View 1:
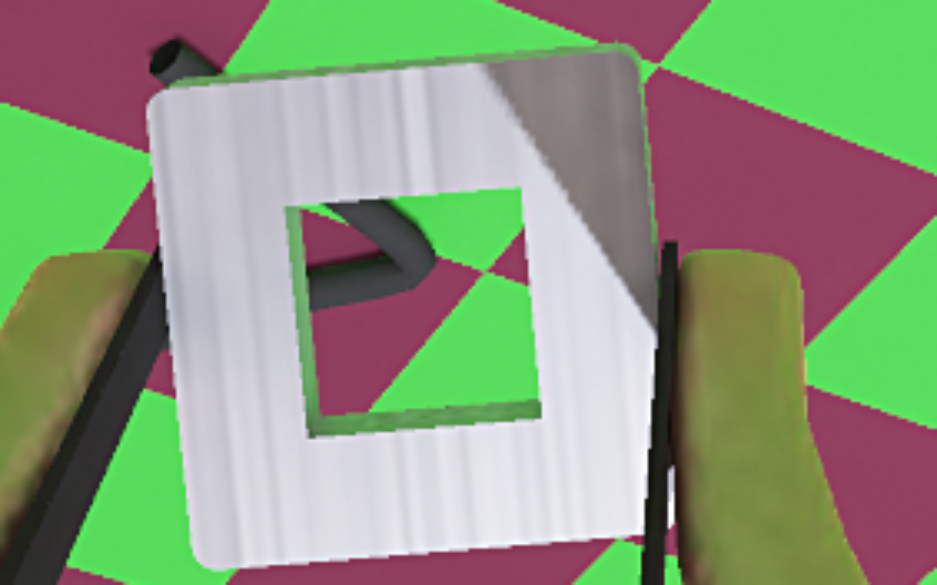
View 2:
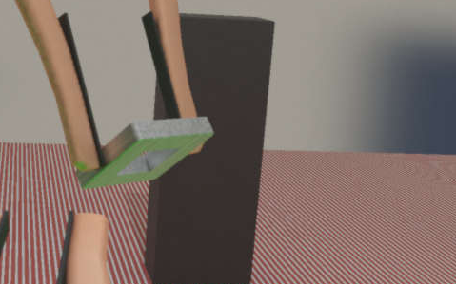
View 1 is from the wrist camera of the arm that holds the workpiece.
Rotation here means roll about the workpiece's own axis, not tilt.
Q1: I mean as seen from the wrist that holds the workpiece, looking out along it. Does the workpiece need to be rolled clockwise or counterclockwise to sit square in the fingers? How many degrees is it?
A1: clockwise, 5°
